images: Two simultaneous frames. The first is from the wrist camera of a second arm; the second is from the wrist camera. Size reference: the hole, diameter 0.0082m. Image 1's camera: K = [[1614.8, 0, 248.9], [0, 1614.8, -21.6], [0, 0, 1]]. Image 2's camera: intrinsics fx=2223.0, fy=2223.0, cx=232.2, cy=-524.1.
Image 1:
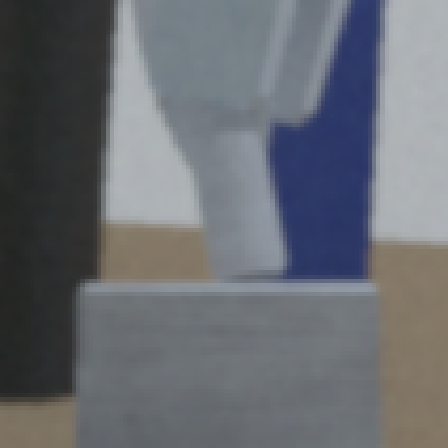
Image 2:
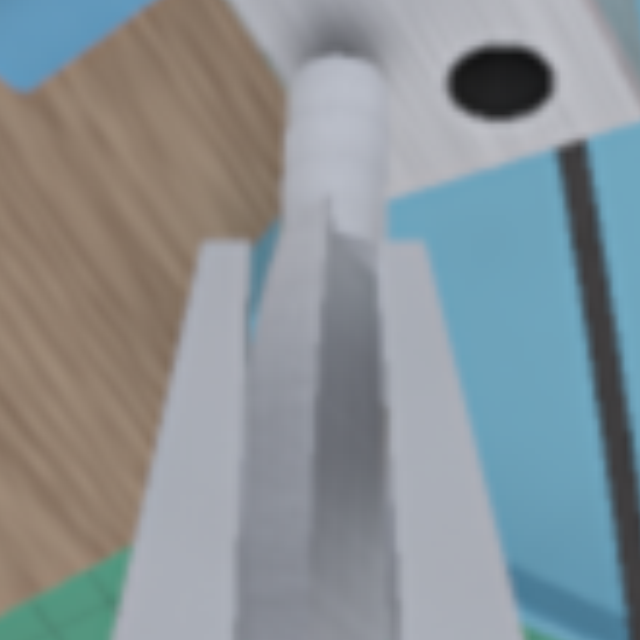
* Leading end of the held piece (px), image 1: (250, 279)
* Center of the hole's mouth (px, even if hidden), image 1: (184, 285)
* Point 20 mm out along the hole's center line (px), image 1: (186, 78)
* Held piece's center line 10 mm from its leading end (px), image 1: (232, 185)
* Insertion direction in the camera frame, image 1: [0.00, 0.98, -0.21]
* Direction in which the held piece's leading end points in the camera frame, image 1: [0.19, 0.92, -0.35]
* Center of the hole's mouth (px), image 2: (500, 83)
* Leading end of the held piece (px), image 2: (340, 78)
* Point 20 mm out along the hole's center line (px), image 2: (524, 295)
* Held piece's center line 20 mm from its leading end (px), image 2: (329, 329)
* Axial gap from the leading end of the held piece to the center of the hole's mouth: 0.9 mm
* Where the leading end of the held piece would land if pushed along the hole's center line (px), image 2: (340, 69)
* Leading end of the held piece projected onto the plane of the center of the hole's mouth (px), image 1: (250, 288)
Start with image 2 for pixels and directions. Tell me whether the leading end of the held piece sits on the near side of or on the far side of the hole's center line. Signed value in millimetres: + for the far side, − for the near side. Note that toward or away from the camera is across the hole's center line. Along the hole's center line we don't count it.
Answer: -2.3
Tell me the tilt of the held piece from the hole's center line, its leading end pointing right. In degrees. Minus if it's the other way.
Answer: 4
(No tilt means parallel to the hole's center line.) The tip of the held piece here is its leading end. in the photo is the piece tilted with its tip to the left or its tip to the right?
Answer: right
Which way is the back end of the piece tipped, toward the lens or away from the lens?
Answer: Away from the lens
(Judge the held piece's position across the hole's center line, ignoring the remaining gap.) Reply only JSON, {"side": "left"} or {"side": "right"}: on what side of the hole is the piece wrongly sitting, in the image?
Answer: {"side": "left"}
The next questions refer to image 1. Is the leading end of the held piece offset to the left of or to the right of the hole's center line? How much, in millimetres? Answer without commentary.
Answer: 6.6 mm right
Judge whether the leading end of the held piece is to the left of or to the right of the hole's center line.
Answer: Right
